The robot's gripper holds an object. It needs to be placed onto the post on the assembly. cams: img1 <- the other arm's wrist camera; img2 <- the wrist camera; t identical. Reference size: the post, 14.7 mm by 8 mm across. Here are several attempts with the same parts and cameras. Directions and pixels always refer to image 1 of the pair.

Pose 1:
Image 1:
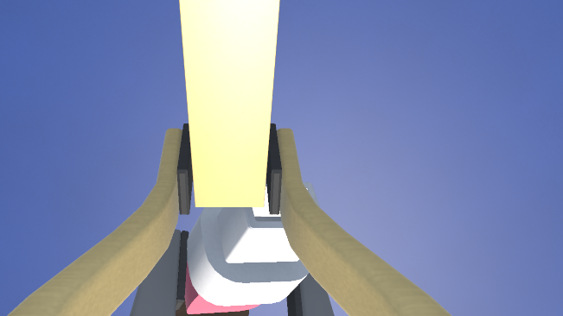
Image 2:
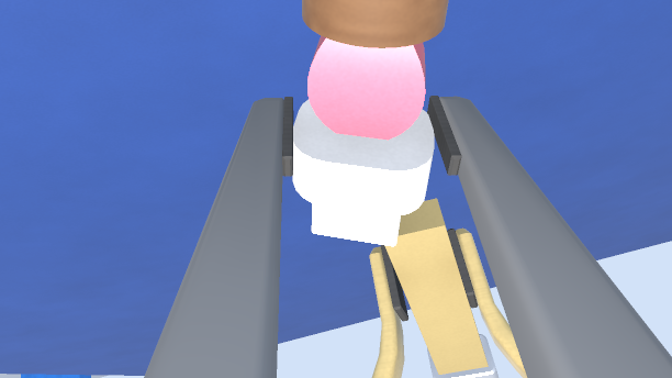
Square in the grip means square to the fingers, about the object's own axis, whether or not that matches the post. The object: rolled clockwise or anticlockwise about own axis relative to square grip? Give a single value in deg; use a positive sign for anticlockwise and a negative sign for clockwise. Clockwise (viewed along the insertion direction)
-11
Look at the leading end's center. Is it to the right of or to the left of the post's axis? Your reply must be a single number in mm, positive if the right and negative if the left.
12
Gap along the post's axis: 4 mm

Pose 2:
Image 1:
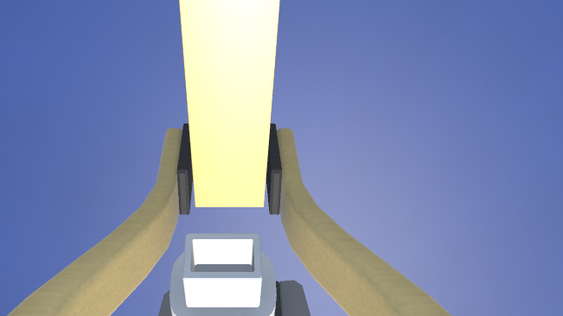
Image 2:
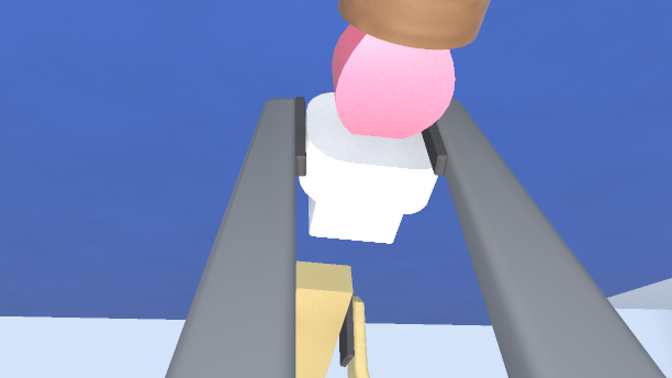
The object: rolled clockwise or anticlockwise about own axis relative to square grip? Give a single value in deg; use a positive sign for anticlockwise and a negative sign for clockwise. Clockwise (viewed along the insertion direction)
0
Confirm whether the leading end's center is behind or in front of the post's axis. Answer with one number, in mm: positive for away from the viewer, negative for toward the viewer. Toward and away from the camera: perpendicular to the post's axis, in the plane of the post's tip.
-1
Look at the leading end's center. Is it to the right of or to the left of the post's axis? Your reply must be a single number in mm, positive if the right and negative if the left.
-2
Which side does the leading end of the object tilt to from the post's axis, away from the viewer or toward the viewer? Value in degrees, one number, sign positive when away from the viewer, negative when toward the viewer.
0
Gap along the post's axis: 25 mm

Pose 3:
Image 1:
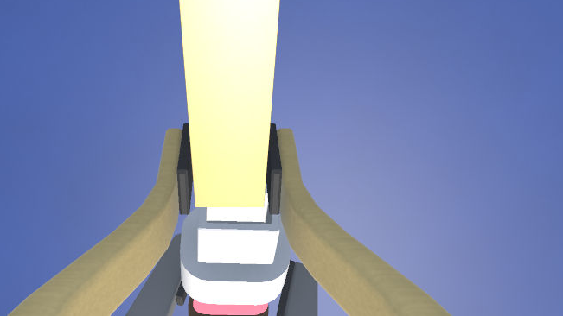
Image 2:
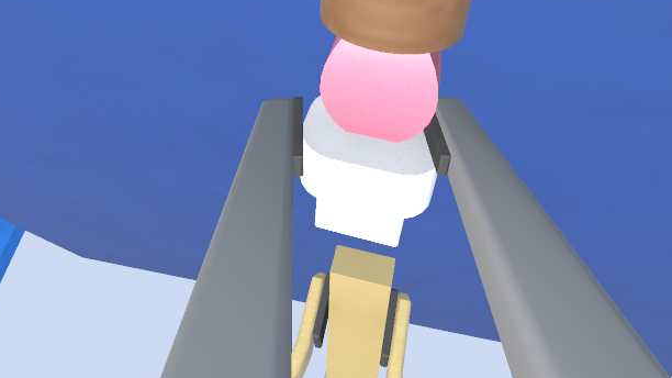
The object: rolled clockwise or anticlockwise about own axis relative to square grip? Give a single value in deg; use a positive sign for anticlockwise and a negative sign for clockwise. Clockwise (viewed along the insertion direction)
-16
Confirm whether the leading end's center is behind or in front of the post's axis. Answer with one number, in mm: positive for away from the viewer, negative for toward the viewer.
4
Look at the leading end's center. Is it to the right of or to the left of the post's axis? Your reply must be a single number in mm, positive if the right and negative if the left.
2
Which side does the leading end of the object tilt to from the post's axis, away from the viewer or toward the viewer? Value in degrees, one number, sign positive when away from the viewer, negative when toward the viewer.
0
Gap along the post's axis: 12 mm

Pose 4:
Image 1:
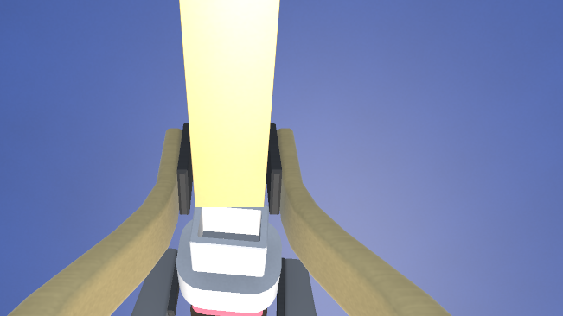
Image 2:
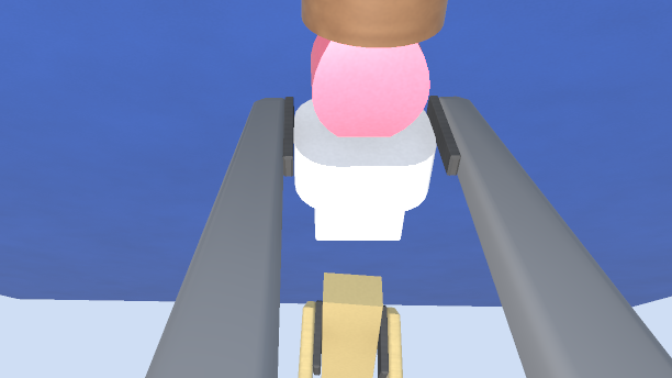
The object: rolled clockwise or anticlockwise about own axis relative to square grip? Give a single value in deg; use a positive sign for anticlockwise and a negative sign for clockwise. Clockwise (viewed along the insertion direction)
0
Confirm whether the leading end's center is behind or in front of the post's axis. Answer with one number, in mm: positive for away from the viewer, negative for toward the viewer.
5
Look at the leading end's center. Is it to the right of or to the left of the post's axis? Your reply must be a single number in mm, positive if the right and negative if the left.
0
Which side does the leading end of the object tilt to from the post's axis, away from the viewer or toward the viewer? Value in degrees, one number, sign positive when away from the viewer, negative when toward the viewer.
-2
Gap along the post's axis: 21 mm
